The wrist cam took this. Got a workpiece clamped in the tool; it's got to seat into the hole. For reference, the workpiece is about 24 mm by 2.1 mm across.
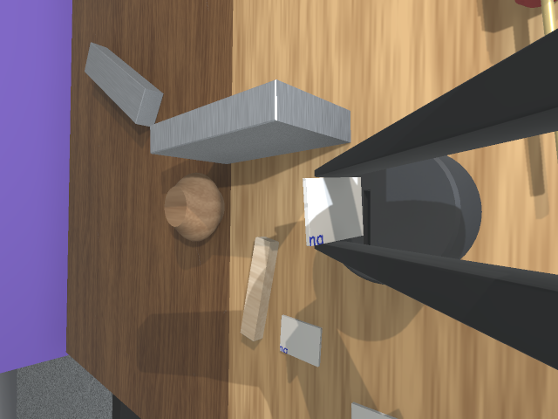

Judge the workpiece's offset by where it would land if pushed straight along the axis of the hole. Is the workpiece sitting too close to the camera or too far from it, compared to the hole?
Too close

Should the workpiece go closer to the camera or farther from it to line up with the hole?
Farther

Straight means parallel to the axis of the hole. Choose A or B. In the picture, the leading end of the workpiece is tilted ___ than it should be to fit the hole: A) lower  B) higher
B

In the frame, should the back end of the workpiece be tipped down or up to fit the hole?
up

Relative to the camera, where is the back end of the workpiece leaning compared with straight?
Away from the camera

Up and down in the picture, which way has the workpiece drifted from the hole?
Up

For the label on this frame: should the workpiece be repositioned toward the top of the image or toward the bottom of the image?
Bottom
